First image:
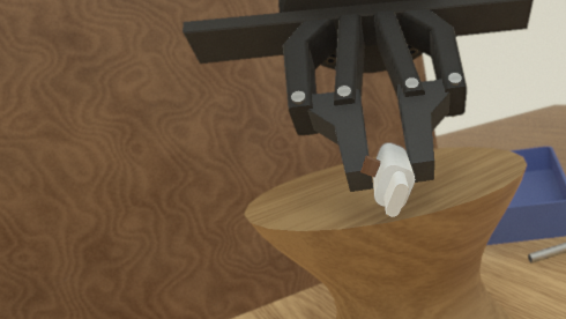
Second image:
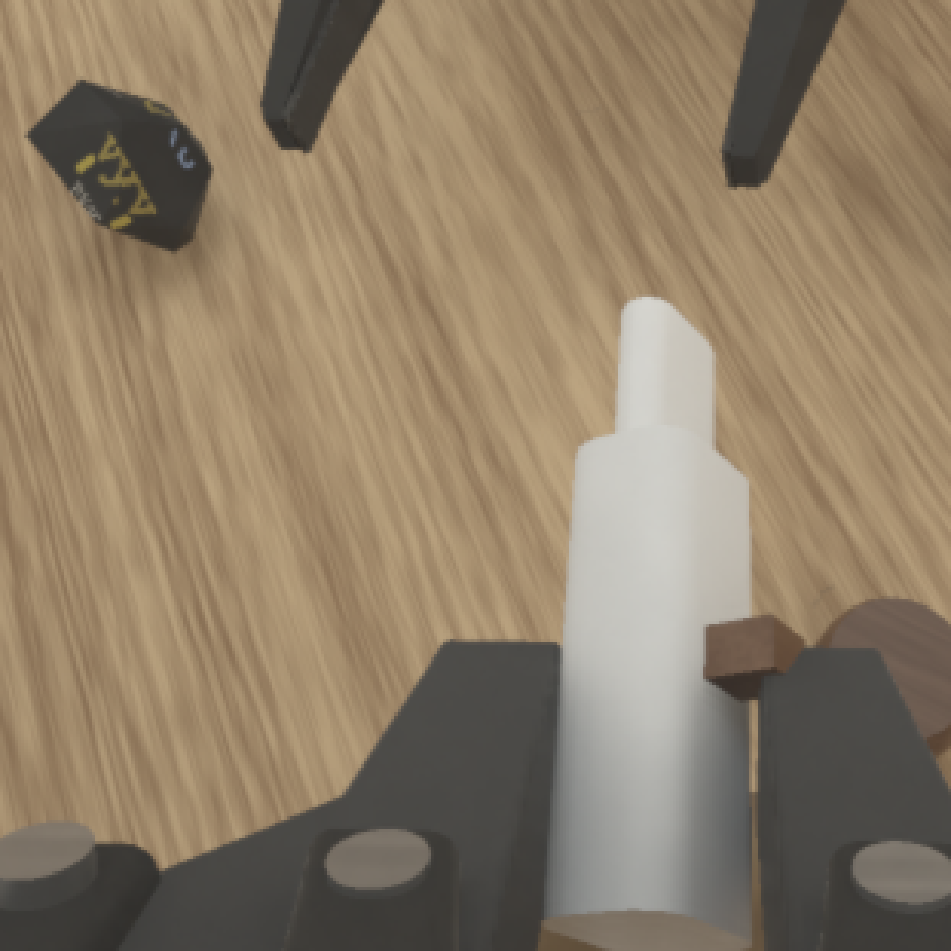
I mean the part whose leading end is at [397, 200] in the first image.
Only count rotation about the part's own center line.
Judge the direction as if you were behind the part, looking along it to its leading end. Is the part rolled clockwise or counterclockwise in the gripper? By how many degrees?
counterclockwise, 29°

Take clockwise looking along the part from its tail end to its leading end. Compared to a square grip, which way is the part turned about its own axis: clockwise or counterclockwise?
counterclockwise

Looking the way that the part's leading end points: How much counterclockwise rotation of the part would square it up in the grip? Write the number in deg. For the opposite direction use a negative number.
-29

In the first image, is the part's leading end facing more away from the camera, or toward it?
toward

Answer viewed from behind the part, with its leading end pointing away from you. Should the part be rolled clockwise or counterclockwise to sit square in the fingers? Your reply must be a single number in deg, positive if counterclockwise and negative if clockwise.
-29
